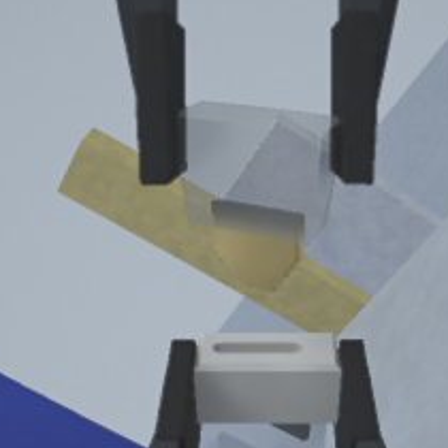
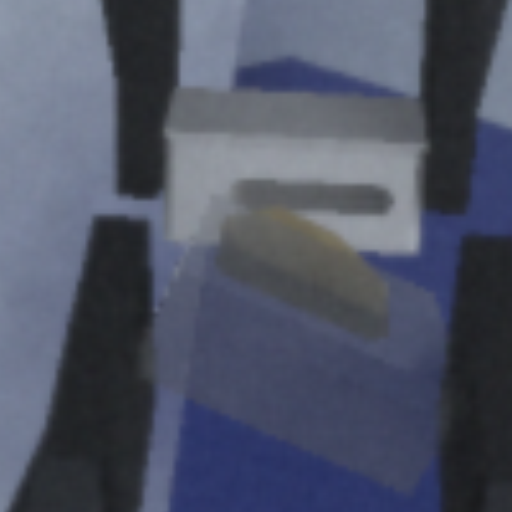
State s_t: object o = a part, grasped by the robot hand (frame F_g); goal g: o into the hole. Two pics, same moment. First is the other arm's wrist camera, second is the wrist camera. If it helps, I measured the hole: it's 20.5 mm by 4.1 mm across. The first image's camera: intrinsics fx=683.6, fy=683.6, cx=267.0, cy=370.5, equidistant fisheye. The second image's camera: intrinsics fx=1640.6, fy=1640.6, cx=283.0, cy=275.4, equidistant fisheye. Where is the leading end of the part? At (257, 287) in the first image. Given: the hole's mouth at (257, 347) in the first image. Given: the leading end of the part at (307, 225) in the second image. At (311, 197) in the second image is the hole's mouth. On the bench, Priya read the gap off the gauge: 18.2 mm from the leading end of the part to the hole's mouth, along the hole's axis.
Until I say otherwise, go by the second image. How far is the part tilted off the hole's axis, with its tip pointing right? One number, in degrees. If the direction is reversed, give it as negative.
0

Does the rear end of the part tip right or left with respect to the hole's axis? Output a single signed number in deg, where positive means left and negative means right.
0

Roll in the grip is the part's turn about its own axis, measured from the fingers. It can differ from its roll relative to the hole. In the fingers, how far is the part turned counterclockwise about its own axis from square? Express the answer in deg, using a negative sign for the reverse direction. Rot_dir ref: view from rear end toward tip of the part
-24

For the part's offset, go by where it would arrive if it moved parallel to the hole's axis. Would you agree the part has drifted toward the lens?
Yes

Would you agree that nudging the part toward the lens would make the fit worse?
Yes

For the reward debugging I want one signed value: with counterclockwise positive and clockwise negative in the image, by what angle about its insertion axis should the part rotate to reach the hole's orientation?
24°

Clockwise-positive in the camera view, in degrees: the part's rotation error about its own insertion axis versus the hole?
24°
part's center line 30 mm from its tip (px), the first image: (256, 148)
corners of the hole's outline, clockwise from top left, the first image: (213, 342), (301, 342), (302, 352), (212, 352)
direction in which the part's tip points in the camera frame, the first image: [0.00, 0.79, 0.61]
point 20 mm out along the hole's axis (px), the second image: (307, 273)
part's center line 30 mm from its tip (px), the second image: (300, 352)
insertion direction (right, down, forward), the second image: [0.03, -0.47, 0.88]
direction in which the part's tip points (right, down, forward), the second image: [0.03, -0.44, 0.90]
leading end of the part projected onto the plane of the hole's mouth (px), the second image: (310, 159)
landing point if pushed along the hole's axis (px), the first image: (258, 360)

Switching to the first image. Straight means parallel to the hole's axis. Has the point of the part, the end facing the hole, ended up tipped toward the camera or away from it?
Away from it

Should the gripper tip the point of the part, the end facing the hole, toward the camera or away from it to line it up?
Toward the camera
